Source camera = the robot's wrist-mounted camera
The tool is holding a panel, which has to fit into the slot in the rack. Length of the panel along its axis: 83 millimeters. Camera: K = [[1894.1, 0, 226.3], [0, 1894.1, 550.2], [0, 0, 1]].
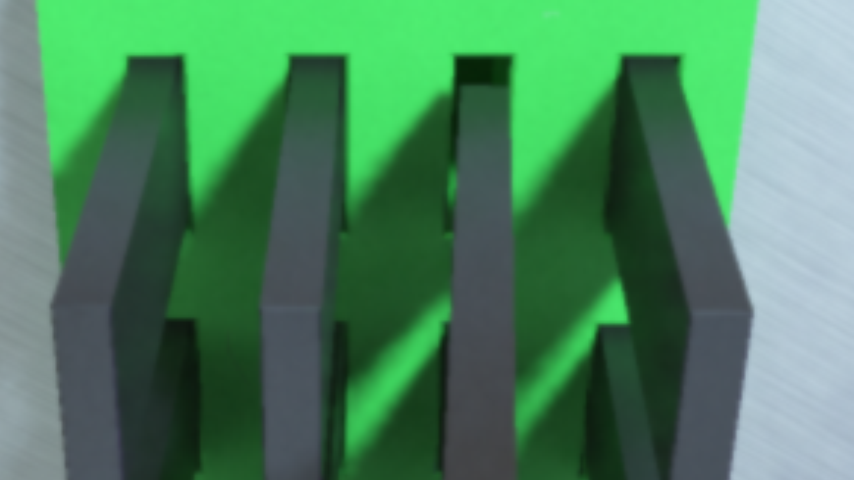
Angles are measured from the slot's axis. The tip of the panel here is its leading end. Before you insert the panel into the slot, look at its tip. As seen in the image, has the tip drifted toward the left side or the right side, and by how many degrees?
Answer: The right side, 2.1 degrees
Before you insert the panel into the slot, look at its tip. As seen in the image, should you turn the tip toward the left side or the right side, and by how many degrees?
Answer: The left side, 2.1 degrees
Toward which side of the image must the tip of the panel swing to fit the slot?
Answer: Left
